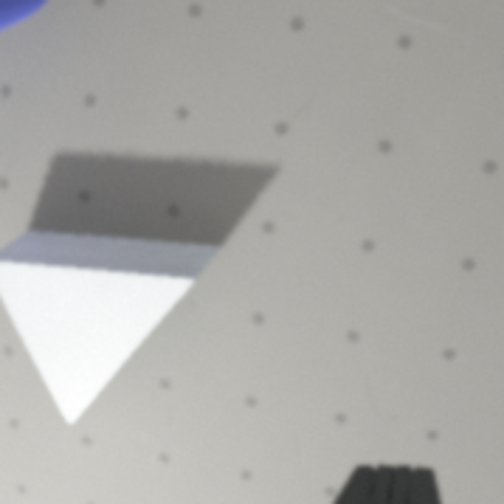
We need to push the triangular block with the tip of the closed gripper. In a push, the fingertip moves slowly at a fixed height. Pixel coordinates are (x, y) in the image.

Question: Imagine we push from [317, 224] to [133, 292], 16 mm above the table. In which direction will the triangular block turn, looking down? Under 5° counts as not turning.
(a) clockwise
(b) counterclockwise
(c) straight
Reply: c
